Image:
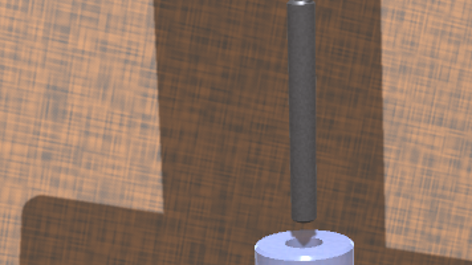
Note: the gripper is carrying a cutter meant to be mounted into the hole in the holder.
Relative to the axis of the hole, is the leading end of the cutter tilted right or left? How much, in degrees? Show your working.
Leading end at [304, 219]
20 mm back along its center line: [301, 57]
If it were straight, that would be at [299, 56]
The difference has a component of 2.7 px right
At about 8.42 px/mm, that's 2.7 / 8.42 = 0.3 mm
Its back end leans asin(0.3 / 20) = 1° that way, so its leading end points left
Answer: left, 1°
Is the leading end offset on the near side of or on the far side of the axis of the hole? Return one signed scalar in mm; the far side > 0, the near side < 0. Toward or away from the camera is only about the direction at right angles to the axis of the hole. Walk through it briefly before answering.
Leading end at [304, 219], hole at [304, 242]
Gap along the axis ≈ 2.3 mm
Pushed straight in, it lands at [304, 237]
Its miss has a component of 5.5 px to the far side
Scale that way ≈ 2.19 px/mm
Offset = 5.5 / 2.19 = 2.5 mm
Answer: 2.5
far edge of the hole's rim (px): [303, 237]
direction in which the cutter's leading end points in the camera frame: [0.02, 0.91, 0.42]
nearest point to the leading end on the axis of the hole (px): [303, 225]
